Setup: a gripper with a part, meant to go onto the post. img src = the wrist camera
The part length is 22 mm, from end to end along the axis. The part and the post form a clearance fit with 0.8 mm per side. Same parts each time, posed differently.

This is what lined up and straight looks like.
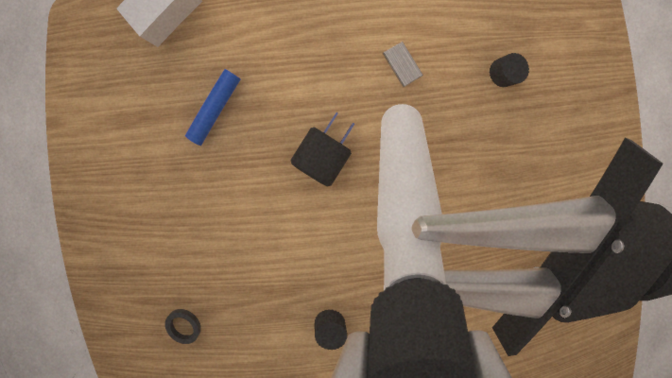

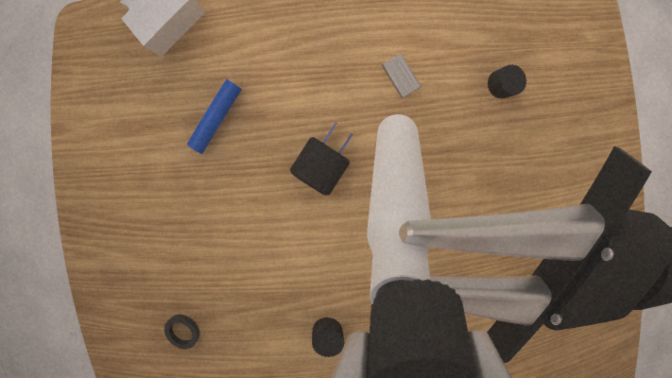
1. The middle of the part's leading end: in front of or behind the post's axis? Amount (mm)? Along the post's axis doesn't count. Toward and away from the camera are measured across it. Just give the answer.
In front, 2.1 mm
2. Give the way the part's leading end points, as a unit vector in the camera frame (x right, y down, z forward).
[0.01, -0.33, 0.94]

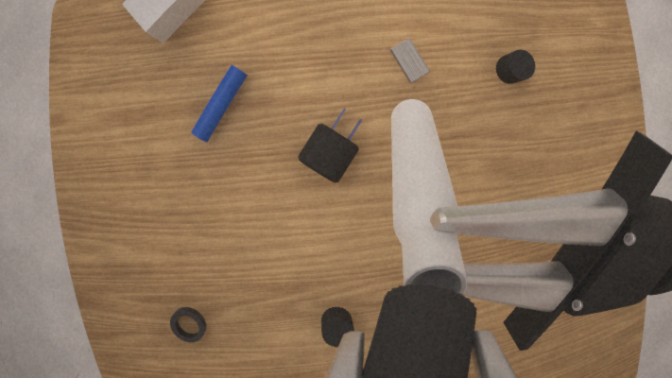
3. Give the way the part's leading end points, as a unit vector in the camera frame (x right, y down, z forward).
[0.24, -0.56, 0.79]

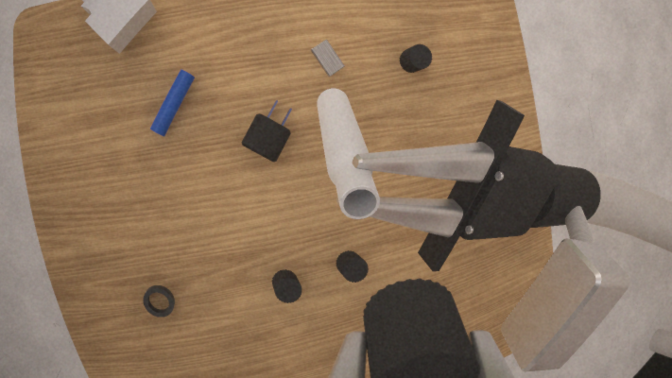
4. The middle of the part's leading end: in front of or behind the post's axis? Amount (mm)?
In front, 11.6 mm
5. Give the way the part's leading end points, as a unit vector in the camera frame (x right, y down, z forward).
[-0.12, -0.29, 0.95]

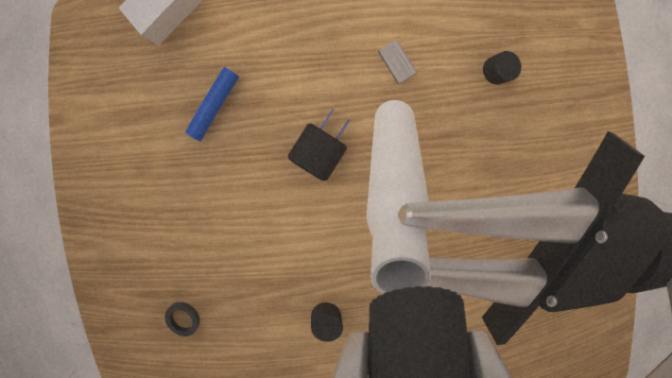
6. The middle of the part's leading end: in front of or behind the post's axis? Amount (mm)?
In front, 2.6 mm
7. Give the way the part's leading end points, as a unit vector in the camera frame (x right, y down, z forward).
[0.00, -0.61, 0.79]

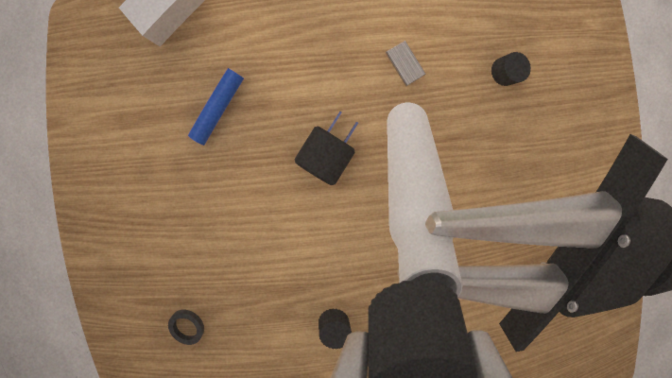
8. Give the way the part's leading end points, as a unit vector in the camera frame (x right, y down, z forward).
[-0.03, -0.33, 0.94]
